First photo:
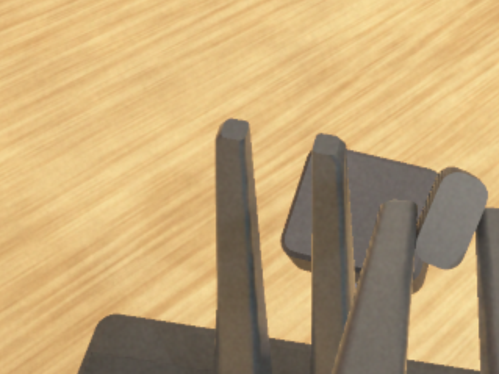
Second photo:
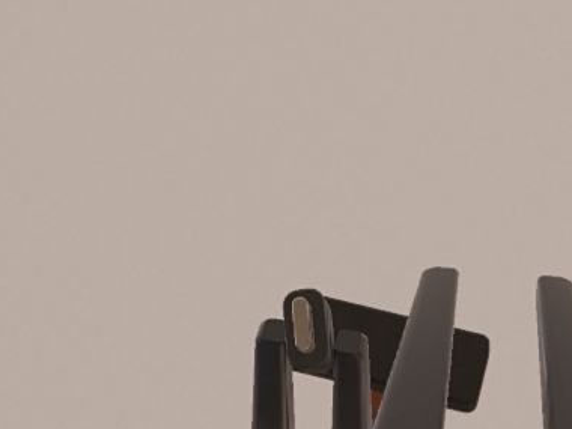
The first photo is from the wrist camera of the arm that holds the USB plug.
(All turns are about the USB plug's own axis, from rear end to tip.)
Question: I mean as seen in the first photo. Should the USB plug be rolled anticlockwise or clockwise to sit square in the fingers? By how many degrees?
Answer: Anticlockwise, 18 deg

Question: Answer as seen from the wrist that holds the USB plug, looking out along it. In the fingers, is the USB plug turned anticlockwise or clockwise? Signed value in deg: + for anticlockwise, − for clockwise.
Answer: -18
